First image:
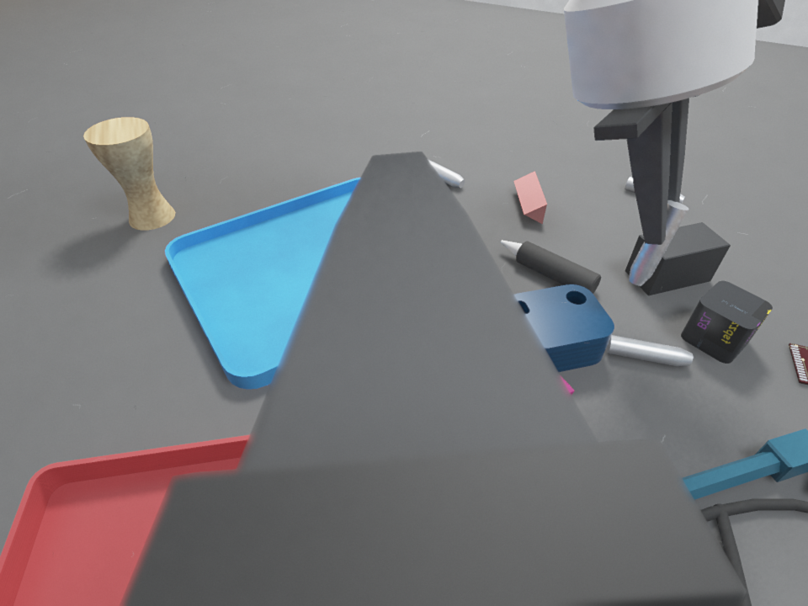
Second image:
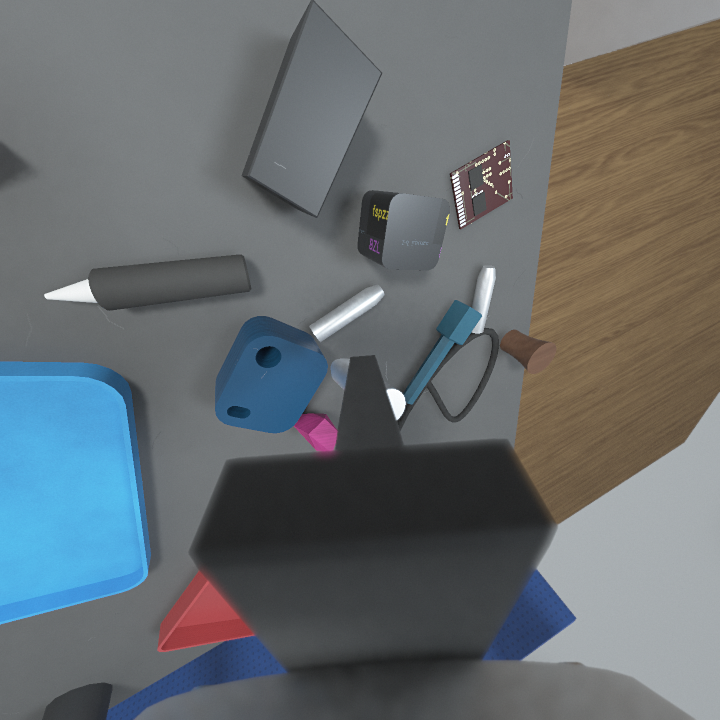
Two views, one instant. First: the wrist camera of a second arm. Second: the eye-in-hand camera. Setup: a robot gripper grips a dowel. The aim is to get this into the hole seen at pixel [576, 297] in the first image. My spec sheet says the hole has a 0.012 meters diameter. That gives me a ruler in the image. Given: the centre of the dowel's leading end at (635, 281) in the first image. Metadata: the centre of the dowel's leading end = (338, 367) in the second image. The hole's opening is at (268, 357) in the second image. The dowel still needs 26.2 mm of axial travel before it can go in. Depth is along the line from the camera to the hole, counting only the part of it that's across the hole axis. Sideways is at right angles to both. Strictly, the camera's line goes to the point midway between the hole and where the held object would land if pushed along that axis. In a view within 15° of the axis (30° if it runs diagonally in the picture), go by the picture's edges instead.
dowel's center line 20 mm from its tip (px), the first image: (652, 249)
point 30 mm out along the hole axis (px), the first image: (588, 258)
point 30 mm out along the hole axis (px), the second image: (278, 393)
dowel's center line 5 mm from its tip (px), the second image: (342, 370)
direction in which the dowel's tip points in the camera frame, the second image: [-0.40, -0.24, 0.89]
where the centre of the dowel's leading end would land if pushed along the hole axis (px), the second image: (321, 340)
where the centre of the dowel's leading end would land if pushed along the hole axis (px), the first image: (621, 315)

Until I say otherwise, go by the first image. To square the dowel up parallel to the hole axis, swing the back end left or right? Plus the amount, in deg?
6 degrees left

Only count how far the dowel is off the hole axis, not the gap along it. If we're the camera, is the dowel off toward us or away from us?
toward us

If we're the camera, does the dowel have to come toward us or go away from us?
away from us

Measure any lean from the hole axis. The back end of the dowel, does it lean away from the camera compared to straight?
Yes

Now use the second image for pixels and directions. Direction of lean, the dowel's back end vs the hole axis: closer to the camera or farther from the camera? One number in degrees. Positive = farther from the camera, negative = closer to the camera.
-15

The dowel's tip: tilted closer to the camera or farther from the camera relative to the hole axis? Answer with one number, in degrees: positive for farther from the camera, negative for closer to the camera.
+15
